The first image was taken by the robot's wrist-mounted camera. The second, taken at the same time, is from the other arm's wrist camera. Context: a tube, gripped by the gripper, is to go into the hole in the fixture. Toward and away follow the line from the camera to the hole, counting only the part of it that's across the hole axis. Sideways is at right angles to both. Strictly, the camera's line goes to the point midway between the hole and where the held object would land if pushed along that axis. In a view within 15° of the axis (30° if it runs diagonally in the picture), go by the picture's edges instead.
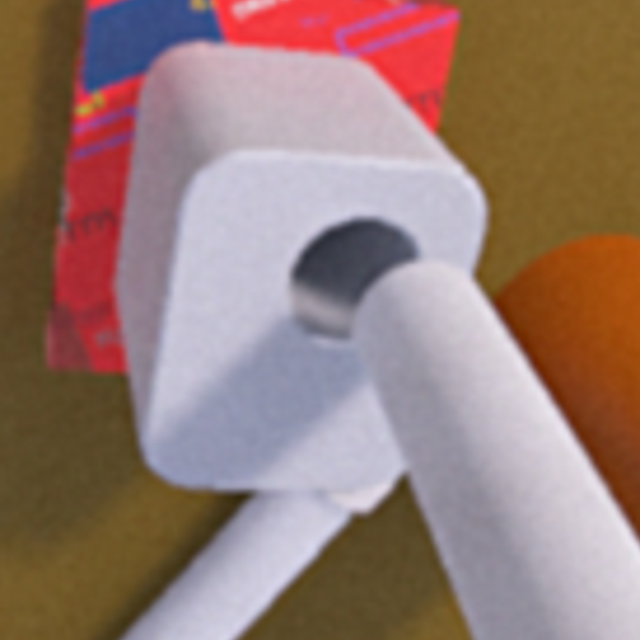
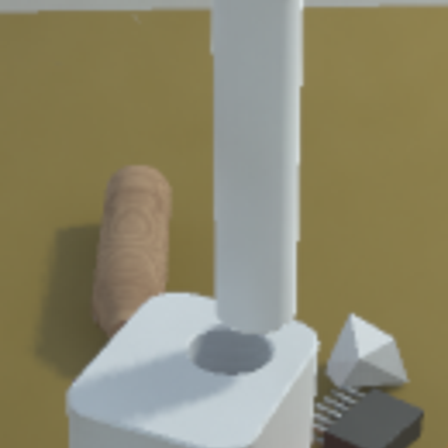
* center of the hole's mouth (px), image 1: (355, 283)
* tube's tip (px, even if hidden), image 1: (416, 318)
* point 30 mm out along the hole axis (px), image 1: (429, 420)
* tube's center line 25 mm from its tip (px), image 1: (479, 438)
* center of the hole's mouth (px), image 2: (229, 348)
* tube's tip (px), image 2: (255, 315)
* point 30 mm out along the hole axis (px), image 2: (234, 220)
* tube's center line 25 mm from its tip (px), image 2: (256, 204)
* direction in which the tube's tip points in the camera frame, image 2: [0.02, 0.85, 0.53]
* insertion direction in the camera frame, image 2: [-0.01, 0.84, 0.55]
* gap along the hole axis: 9.2 mm
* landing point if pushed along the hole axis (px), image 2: (253, 353)
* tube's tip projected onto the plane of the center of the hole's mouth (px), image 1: (393, 281)
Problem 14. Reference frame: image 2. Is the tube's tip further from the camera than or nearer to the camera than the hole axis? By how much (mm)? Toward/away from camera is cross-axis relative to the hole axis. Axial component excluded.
1.3 mm nearer
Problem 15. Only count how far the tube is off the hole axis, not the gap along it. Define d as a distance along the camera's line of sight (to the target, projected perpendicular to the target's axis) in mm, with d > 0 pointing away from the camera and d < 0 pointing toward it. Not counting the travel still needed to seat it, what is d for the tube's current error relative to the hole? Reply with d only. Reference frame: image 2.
-1.3
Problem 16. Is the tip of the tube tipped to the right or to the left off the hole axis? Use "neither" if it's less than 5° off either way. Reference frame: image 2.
neither
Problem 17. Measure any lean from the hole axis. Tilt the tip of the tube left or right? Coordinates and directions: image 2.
Left
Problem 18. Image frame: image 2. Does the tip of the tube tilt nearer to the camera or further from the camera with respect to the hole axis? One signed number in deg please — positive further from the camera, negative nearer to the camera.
-1
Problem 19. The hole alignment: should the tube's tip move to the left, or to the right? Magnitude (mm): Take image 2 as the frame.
4.9 mm left
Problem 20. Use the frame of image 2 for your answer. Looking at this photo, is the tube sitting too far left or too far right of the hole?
It's sitting too far right.
